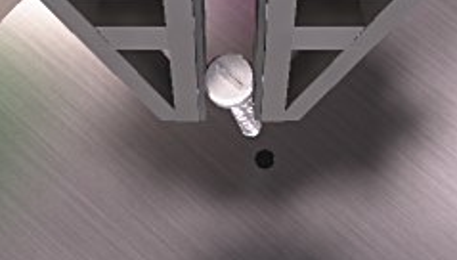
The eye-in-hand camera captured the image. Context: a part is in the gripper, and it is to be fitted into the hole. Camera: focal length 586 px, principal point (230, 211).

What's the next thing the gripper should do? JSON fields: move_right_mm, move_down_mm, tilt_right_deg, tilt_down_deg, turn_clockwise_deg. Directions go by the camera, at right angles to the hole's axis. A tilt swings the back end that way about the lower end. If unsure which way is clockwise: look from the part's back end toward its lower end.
{"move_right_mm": 2.0, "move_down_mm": 0.4, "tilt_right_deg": 4, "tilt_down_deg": -3, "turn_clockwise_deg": 0}
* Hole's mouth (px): (264, 159)
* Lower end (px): (251, 126)
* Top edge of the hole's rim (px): (264, 149)
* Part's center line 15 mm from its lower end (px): (238, 99)
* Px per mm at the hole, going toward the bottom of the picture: 5.4
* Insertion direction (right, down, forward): [0.06, 0.13, 0.99]
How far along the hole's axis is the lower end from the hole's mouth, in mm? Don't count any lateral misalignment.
Can't tell exactly when looking along the axis: probably 17 to 29 mm. A side view would settle it.
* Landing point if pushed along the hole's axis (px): (254, 157)
